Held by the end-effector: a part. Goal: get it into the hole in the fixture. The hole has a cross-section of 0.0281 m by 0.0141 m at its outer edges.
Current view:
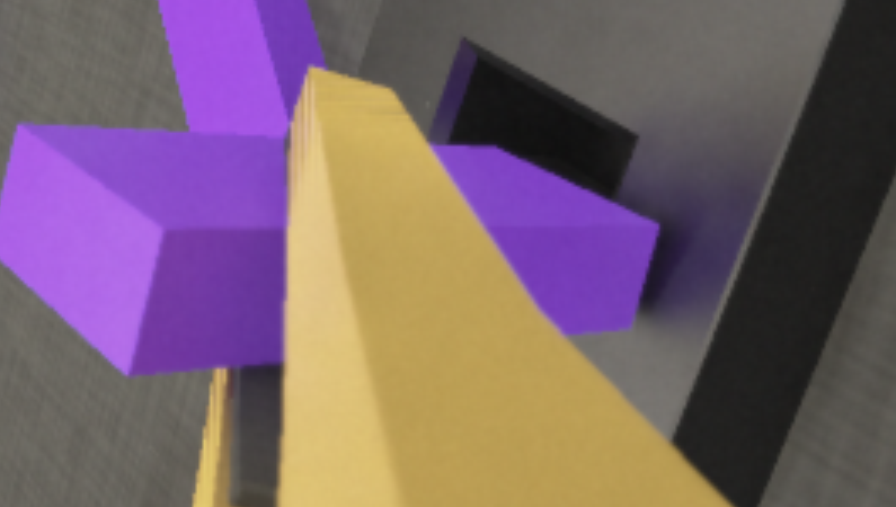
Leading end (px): [559, 233]
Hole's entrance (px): [521, 147]
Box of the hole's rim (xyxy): [433, 55, 621, 251]
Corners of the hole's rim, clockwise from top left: [467, 55], [621, 144], [581, 251], [433, 151]
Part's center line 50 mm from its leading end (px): [221, 238]
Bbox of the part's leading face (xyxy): [471, 147, 660, 329]
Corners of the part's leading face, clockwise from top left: [495, 147], [660, 225], [630, 329], [471, 240]
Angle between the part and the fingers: 55.9°
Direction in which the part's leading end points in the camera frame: [0.73, 0.12, 0.67]
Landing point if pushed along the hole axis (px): [571, 233]
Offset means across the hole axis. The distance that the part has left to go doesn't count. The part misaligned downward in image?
Yes
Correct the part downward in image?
No
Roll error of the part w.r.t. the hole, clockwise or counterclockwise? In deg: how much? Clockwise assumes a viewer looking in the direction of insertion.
Counterclockwise, 5.9°
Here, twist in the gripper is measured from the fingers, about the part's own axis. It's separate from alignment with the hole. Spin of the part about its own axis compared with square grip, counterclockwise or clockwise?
Counterclockwise
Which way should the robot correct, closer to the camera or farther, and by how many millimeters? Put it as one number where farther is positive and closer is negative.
+8.1 mm
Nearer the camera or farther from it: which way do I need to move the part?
Farther from it.
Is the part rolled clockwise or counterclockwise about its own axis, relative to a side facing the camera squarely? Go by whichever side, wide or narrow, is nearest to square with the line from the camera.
Clockwise
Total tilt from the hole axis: 0.0°
